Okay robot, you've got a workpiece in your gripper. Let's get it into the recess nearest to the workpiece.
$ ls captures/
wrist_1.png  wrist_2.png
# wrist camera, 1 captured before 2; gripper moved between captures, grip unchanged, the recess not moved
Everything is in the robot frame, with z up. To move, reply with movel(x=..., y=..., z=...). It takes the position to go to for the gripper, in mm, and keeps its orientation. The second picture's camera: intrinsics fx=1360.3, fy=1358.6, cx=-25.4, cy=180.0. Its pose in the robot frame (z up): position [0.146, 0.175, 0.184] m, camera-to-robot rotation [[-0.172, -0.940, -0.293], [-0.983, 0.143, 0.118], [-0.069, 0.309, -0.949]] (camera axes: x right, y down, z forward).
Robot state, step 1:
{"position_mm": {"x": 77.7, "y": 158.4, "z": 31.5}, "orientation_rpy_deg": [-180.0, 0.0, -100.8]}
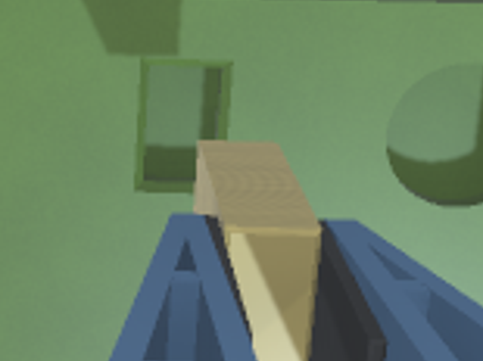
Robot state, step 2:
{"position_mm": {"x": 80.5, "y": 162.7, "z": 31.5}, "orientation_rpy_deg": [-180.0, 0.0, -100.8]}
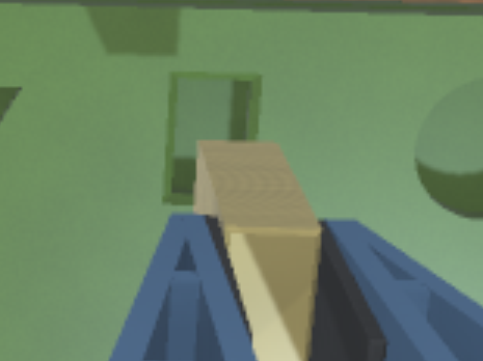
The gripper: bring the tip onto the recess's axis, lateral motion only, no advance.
movel(x=80.6, y=162.6, z=31.5)
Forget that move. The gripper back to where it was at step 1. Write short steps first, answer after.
Now at {"x": 80.5, "y": 162.7, "z": 31.5}
Move by {"x": -2.8, "y": -4.3, "z": 0.0}
x: 80.5 - 2.8 = 77.7
y: 162.7 - 4.3 = 158.4
z: 31.5 + 0.0 = 31.5
=> movel(x=77.7, y=158.4, z=31.5)
